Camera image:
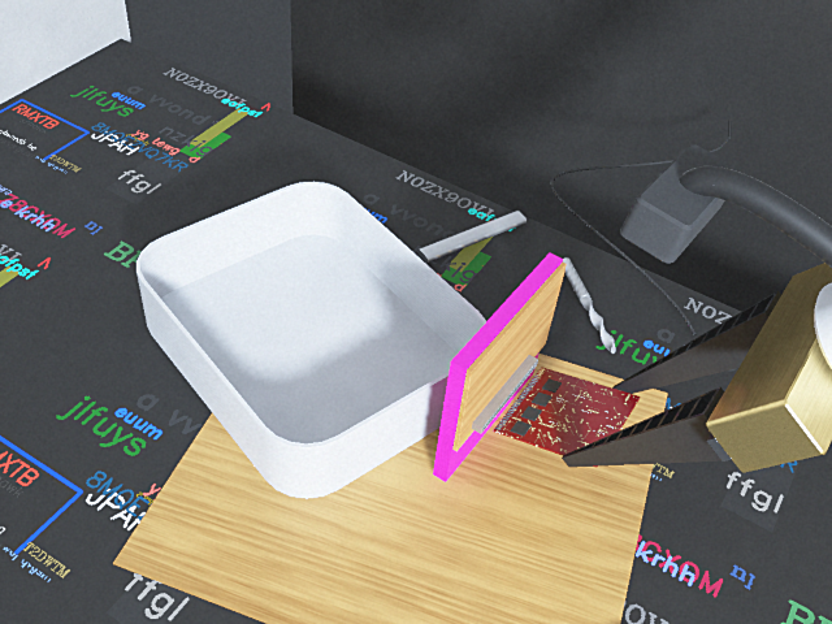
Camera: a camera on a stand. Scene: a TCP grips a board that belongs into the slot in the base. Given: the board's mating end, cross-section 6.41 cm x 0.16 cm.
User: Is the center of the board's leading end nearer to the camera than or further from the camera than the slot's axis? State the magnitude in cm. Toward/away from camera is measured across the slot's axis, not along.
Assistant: Hard to tell from this view: probably between 0.7 cm further and 2.3 cm further. A closer look or another angle would help.
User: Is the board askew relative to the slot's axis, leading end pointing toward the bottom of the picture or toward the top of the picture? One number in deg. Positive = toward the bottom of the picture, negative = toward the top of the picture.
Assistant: 11
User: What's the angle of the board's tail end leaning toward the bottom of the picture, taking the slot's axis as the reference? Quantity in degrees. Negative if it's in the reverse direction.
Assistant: -11
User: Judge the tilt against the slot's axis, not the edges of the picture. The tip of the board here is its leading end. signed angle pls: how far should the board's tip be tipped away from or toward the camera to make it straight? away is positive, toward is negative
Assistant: -10°
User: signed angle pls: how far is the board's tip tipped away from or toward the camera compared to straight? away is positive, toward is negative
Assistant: +10°
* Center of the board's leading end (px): (518, 398)
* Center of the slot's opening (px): (510, 395)
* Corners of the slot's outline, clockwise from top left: (536, 362), (536, 365), (483, 430), (483, 428)
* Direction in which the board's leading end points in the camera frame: [-0.83, -0.24, 0.49]
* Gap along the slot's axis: 0.3 cm
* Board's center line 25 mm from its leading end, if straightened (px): (553, 417)
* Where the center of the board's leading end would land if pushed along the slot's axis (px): (514, 396)
